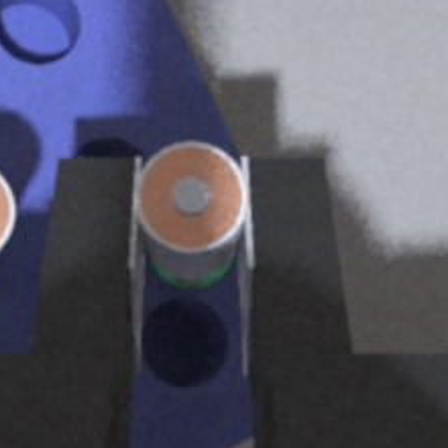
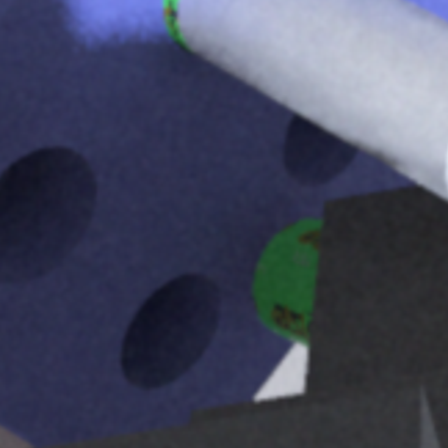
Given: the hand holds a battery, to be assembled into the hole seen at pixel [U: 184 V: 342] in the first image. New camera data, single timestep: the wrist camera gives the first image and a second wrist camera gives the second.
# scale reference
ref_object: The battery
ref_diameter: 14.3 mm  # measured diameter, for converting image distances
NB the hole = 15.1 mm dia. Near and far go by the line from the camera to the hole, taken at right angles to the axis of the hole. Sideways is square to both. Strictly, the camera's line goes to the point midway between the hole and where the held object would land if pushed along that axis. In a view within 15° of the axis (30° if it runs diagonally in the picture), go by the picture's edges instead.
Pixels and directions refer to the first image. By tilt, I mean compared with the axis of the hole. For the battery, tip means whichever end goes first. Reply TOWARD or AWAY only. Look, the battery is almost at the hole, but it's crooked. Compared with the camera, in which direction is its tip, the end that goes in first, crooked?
AWAY
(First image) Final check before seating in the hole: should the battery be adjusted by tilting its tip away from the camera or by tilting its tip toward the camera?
It should be adjusted by tilting its tip 14° toward the camera.
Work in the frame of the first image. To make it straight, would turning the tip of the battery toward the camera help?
Yes
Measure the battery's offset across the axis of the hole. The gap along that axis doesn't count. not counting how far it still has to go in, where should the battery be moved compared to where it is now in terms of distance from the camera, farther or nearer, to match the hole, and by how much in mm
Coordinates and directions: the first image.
nearer, 6.9 mm
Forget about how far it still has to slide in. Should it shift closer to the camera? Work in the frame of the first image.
Yes
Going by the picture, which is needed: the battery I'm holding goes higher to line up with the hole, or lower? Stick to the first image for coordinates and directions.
lower
